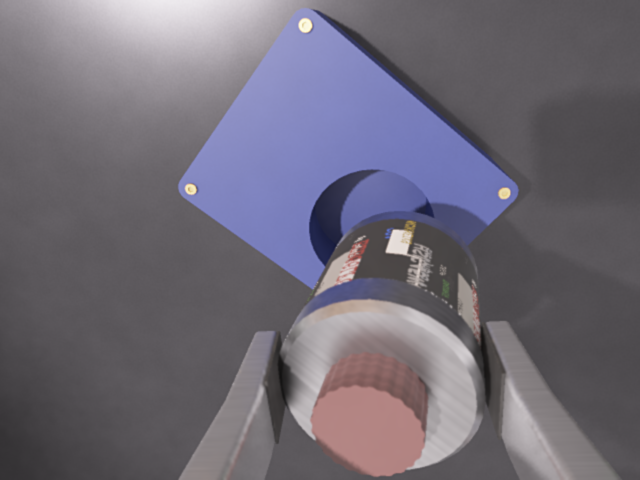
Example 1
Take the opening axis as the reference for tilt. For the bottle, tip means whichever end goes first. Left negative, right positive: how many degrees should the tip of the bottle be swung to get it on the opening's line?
-10°
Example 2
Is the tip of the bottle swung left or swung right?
It's swung right.
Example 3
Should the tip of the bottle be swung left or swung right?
It should be swung left.
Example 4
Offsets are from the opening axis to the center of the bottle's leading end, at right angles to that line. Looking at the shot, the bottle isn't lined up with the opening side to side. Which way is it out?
Right
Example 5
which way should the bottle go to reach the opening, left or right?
left
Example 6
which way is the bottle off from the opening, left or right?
right
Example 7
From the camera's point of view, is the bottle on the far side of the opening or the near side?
The far side
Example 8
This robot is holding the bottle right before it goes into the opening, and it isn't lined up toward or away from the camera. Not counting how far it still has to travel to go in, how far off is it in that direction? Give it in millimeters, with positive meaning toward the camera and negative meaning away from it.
-4.4 mm
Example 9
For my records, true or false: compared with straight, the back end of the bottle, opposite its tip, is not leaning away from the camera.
True
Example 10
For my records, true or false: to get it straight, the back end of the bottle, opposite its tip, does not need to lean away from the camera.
False
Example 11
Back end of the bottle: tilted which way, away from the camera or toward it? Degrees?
Toward the camera, 2°
